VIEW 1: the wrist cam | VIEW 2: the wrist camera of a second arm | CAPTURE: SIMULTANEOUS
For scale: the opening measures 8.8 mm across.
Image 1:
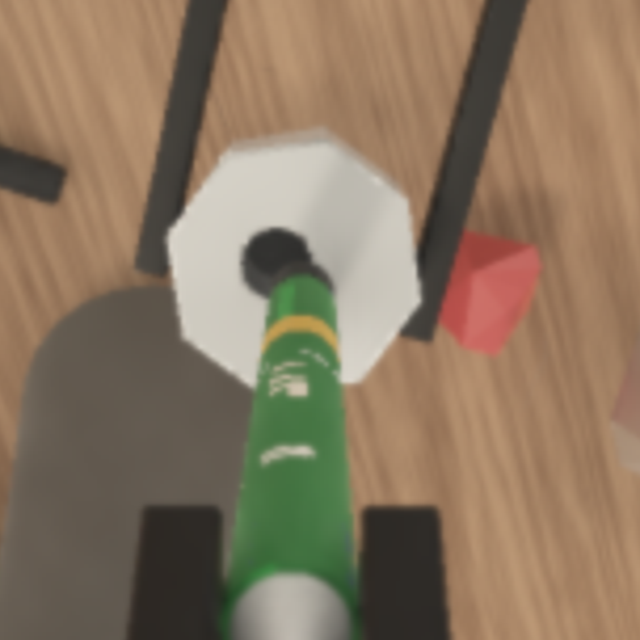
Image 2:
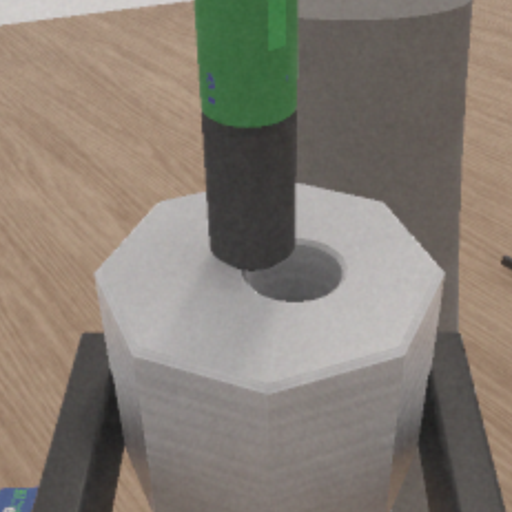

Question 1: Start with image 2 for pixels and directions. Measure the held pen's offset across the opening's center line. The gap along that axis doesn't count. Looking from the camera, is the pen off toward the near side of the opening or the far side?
Far side
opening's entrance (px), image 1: [276, 264]
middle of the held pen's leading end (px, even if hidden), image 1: [302, 292]
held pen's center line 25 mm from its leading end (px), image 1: [301, 324]
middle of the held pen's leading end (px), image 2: [252, 251]
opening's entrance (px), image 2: [294, 269]
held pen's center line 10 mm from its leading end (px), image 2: [250, 155]
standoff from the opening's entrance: 0.2 mm
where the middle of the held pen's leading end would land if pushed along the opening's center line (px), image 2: [252, 253]
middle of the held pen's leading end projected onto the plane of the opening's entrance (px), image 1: [302, 292]
